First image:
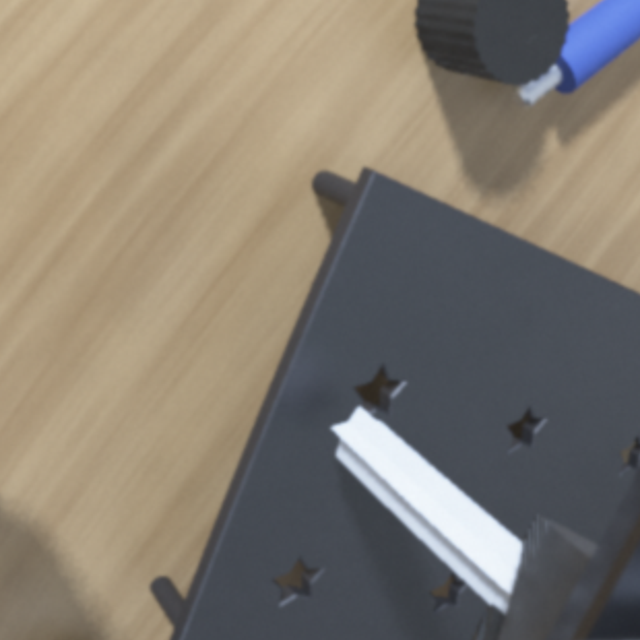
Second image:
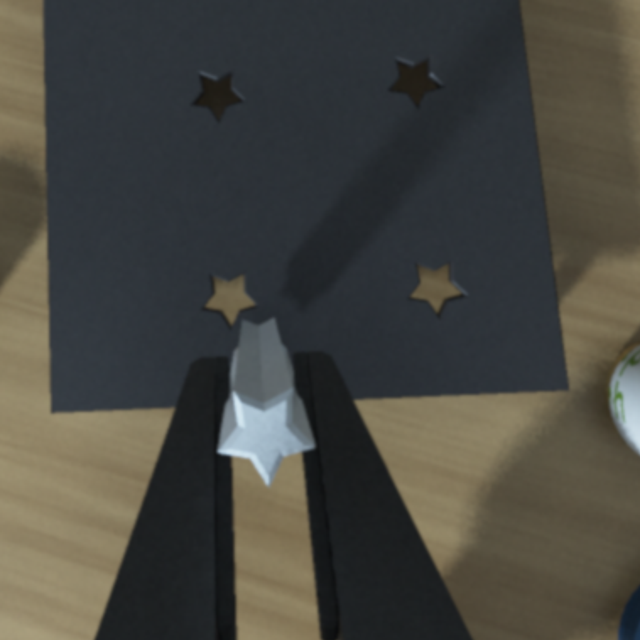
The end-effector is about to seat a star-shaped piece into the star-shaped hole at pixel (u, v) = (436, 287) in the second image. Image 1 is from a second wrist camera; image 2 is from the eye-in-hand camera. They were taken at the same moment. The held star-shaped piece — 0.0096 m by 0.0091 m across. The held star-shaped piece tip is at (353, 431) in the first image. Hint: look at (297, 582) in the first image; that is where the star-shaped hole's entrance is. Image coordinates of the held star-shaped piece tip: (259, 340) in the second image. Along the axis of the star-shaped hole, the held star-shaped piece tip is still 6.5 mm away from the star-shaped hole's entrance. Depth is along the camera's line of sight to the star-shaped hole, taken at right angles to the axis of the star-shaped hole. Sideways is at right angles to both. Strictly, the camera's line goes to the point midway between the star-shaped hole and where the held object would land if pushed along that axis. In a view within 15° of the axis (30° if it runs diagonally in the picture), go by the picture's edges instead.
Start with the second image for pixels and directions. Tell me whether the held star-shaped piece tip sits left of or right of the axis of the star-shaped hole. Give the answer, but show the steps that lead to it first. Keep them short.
Tip at (259, 340), star-shaped hole at (436, 287)
Gap along the axis ≈ 6.5 mm
Pushed straight in, it lands at (261, 336)
Its miss has a component of 177.2 px left
Scale that way ≈ 5.28 px/mm
Offset = 177.2 / 5.28 = 33.6 mm
So: left
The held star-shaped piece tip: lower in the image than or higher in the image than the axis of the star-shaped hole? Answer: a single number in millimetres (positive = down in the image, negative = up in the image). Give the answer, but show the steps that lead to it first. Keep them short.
Tip at (259, 340), star-shaped hole at (436, 287)
Gap along the axis ≈ 6.5 mm
Pushed straight in, it lands at (261, 336)
Its miss has a component of 50.9 px down in the image
Scale that way ≈ 5.4 px/mm
Offset = 50.9 / 5.4 = 9.4 mm
So: 9.4
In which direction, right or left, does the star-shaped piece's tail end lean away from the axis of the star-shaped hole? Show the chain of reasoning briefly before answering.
Tip at (259, 340)
50 mm back along its center line: (262, 389)
If it were straight, that would be at (244, 389)
The difference has a component of 18.0 px right
At about 7.95 px/mm, that's 18.0 / 7.95 = 2.3 mm
Its tail end leans asin(2.3 / 50) = 3° that way, so its tip points left
So: right
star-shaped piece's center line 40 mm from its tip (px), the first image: (496, 561)
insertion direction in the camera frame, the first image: [-0.61, -0.28, 0.74]
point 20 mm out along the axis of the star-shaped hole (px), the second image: (457, 294)
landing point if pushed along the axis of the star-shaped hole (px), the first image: (333, 415)
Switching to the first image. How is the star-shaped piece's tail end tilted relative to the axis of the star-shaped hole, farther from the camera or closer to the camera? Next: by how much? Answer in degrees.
farther, 1°
